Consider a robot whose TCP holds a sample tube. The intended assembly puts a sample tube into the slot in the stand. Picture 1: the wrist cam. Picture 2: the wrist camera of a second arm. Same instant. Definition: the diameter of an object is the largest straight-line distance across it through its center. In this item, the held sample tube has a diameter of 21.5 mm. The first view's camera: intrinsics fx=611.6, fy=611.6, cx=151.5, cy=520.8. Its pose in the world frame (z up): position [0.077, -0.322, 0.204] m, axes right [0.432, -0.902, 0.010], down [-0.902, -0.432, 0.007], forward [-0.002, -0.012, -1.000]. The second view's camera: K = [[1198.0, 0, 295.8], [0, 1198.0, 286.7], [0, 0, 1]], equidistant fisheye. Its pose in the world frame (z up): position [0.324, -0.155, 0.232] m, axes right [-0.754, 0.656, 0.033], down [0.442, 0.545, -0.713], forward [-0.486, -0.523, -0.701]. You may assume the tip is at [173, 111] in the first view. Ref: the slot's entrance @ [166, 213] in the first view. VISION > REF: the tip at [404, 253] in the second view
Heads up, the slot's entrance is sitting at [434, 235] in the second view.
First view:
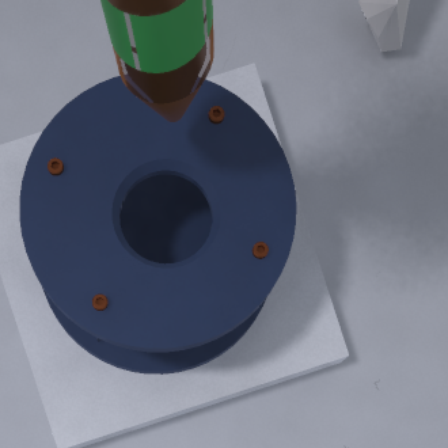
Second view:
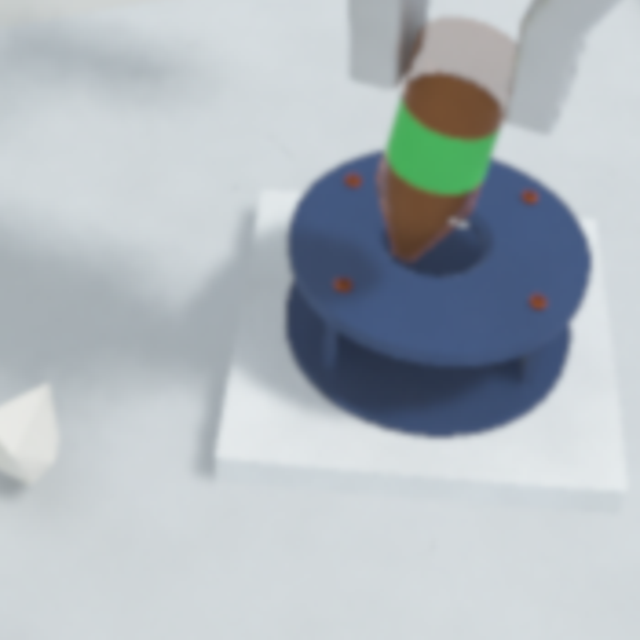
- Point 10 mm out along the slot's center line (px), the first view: [167, 194]
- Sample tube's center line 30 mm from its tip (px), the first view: [159, 15]
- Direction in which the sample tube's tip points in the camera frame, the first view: [0.13, -0.01, 0.99]
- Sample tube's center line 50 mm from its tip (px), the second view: [461, 79]
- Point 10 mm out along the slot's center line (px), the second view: [438, 204]
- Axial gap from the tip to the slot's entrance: 10.6 mm
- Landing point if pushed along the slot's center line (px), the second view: [400, 286]
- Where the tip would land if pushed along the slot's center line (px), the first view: [171, 137]
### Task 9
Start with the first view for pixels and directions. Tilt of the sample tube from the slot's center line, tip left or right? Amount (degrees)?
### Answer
Right, 8°
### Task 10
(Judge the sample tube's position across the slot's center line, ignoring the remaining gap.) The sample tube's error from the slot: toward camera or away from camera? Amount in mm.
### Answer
Away from camera, 20.4 mm.
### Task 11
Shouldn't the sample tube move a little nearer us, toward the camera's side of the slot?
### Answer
Yes
